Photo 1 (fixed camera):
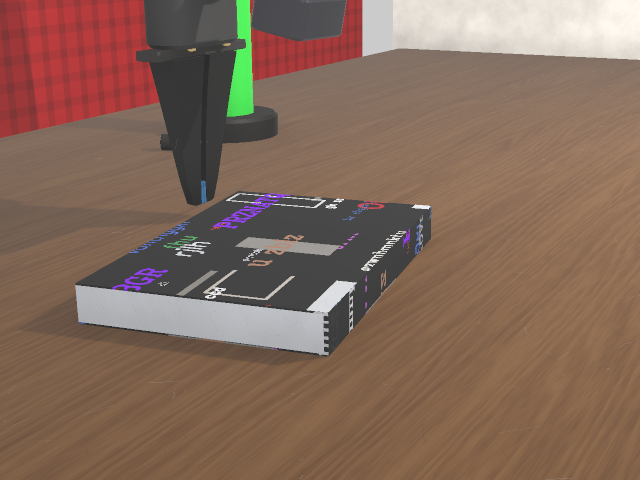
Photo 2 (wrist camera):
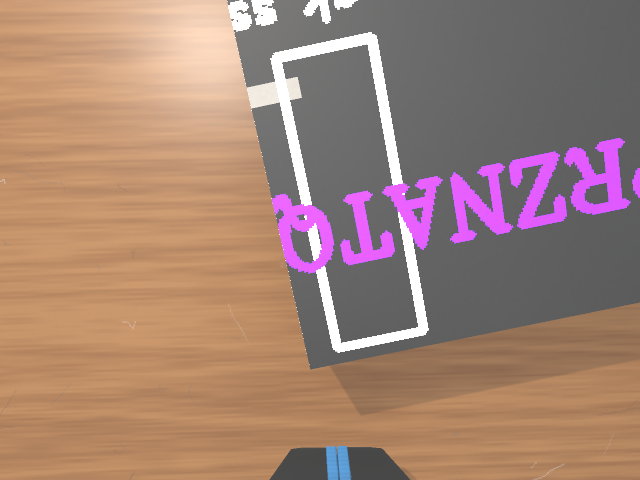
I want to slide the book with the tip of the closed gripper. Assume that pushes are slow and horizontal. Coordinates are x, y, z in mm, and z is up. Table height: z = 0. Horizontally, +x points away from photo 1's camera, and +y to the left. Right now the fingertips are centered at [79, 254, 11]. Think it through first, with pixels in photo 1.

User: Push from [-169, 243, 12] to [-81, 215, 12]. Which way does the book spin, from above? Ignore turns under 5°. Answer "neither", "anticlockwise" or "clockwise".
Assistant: Center of mass: [275, 258]
Path: [160, 353] to [245, 281]
Looking along the push, its line passes 1 mm right of the center of mass.
That leaves almost no lever to turn it.
Answer: neither
